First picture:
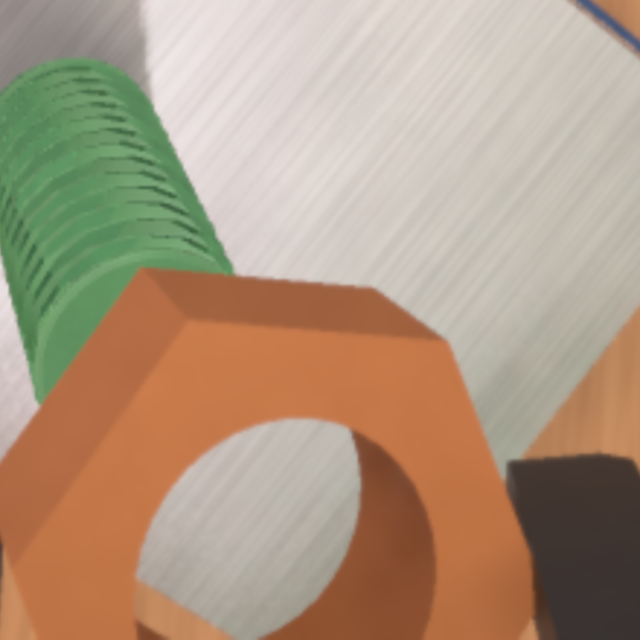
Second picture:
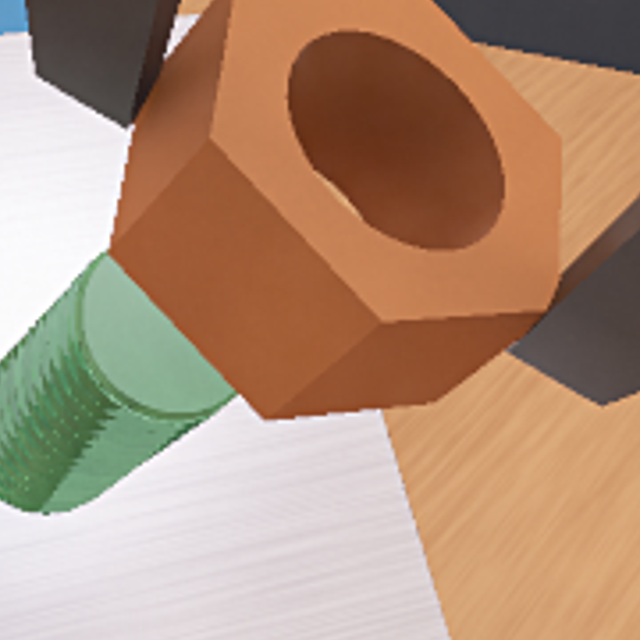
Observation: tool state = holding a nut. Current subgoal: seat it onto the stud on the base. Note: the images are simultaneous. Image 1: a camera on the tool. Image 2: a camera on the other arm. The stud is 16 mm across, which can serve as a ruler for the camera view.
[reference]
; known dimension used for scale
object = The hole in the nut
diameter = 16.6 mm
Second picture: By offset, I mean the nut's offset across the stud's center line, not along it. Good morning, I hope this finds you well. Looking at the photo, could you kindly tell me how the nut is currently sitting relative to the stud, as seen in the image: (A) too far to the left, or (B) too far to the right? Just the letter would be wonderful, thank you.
B

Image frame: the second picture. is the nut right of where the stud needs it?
yes

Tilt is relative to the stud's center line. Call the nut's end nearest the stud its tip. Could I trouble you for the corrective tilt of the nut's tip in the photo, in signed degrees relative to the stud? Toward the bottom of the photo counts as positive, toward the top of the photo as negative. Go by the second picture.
-12.6°

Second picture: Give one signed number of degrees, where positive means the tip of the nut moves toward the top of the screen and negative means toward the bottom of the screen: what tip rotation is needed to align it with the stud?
12.6

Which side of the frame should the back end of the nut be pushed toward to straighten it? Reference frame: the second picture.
Left
